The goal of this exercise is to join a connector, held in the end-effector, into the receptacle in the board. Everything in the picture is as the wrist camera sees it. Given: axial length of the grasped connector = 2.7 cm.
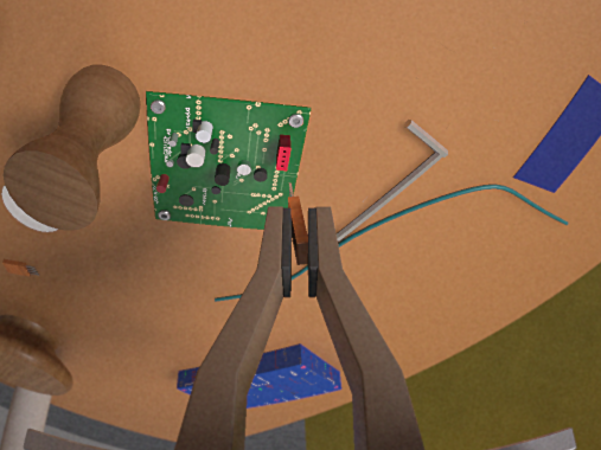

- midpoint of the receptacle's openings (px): (283, 159)
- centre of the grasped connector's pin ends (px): (290, 191)
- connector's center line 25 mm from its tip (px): (301, 249)
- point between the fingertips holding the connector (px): (299, 224)
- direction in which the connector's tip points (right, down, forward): [-0.14, -0.60, 0.79]
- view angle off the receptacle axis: 38.6°
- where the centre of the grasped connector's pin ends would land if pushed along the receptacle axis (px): (287, 141)
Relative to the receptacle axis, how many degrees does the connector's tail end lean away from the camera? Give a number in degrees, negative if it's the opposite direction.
1.7
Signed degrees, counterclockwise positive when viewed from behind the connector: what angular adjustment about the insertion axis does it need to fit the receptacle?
-9.5
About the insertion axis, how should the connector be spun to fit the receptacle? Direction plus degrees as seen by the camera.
CW 9.5°
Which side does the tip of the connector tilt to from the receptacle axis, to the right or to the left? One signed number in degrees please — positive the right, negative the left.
-6.0
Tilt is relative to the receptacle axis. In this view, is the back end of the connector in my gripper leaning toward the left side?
No
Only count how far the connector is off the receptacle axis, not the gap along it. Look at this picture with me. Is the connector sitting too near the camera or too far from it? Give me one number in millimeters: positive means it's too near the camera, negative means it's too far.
+8.8 mm
